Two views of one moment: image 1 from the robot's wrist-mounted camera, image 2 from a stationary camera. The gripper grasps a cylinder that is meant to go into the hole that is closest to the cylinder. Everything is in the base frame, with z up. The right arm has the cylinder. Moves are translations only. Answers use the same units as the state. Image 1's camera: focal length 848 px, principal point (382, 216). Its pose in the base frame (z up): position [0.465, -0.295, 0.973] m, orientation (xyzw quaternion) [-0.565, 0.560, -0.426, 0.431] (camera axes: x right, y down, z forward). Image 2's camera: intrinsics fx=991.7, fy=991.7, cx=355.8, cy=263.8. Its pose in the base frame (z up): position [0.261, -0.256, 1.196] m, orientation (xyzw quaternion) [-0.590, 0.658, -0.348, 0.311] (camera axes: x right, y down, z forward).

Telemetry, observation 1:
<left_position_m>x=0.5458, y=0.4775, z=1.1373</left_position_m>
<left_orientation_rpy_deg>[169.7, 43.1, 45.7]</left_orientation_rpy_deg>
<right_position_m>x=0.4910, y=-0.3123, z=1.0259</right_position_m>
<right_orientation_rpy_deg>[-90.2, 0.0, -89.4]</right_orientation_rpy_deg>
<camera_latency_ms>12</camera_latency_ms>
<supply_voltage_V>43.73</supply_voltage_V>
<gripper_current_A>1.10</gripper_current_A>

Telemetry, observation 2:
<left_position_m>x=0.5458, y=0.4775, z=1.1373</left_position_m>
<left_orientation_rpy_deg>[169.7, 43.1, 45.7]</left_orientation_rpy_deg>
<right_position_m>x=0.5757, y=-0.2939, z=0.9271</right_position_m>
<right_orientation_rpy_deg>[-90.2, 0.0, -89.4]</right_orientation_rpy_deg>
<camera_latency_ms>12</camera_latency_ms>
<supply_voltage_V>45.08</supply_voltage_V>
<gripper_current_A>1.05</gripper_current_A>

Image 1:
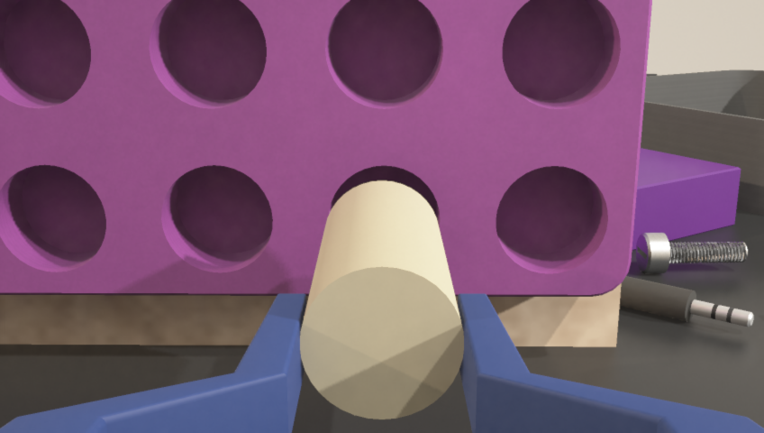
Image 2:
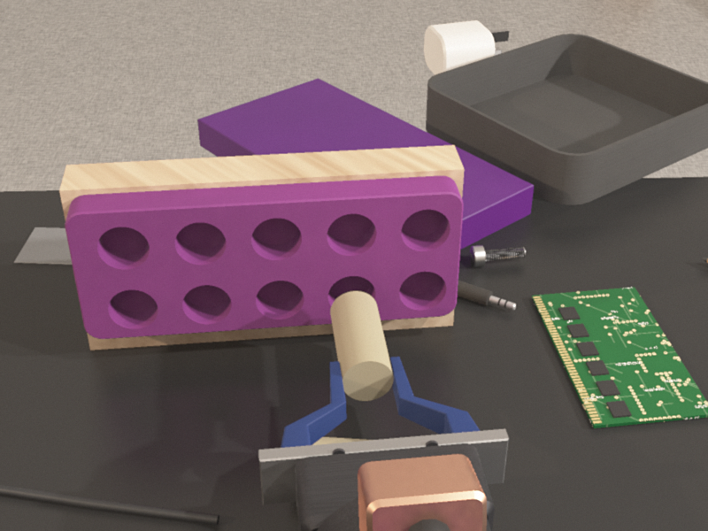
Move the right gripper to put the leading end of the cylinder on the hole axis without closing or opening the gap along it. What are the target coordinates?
x=0.5757, y=-0.2942, z=0.9271
